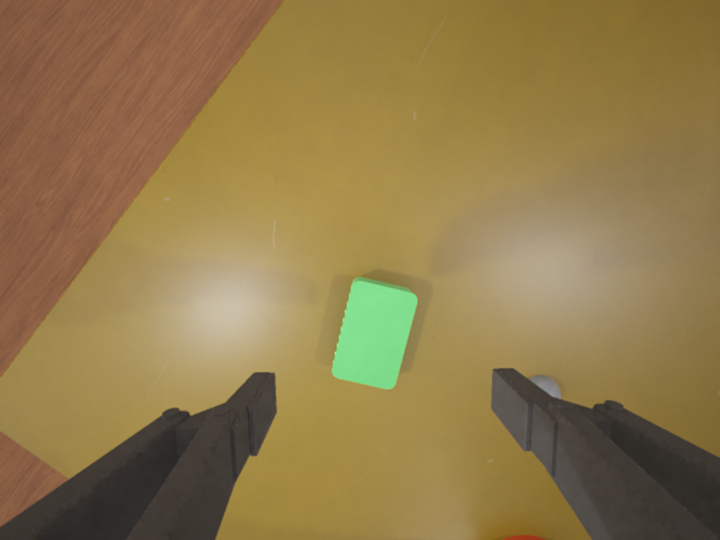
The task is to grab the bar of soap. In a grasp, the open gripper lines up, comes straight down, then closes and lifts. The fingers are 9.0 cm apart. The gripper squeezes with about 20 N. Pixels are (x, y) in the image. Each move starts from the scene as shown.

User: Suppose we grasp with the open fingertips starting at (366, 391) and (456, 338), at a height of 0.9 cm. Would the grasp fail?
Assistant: Yes

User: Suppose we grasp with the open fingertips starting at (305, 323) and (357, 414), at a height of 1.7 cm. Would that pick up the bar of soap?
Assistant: No.

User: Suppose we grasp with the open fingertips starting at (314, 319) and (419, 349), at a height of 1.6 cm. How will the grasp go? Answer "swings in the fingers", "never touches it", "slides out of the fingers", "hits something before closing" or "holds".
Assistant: holds

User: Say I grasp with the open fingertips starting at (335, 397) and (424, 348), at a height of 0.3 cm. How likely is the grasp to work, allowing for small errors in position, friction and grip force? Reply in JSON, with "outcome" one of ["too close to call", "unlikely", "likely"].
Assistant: {"outcome": "unlikely"}

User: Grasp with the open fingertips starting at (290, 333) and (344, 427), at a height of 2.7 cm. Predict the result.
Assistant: The fingers miss it, and close on air.

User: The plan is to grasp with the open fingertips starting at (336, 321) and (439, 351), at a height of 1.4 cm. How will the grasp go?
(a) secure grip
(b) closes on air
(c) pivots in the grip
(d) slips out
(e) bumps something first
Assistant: a
